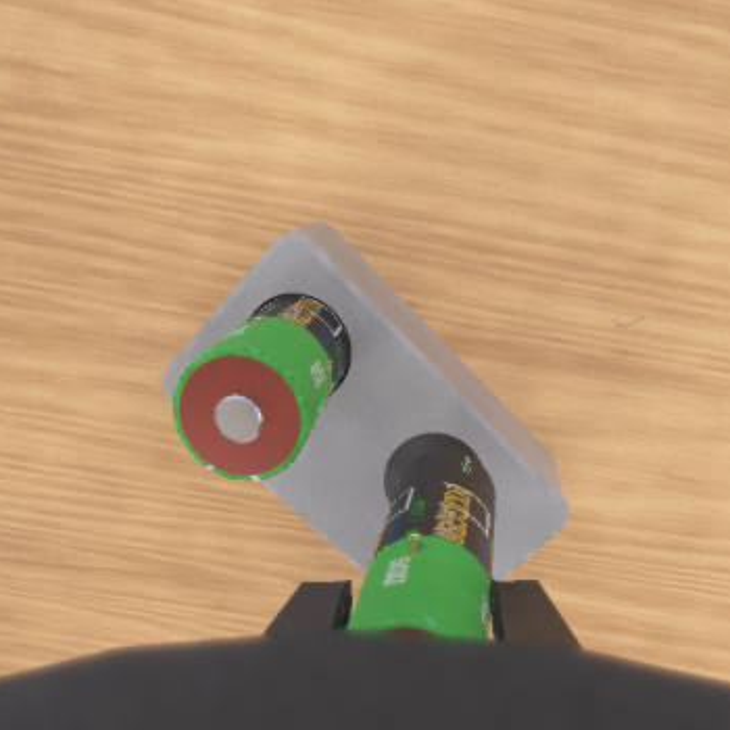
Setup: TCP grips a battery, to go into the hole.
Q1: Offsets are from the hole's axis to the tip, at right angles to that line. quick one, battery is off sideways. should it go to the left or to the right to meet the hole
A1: to the left
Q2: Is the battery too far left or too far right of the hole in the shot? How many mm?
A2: Right, 2 mm
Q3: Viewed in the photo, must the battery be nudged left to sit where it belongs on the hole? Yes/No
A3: Yes
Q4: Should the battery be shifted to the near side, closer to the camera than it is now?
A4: No
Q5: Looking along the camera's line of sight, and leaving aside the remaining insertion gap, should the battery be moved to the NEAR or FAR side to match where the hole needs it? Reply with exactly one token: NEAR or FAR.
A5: FAR
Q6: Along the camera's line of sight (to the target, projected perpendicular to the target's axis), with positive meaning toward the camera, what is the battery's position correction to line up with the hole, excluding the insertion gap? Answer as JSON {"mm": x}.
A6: {"mm": -1}
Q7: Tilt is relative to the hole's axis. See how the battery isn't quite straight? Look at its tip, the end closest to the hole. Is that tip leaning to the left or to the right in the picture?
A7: Right
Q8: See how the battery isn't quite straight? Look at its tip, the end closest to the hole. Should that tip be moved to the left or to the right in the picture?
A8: Left
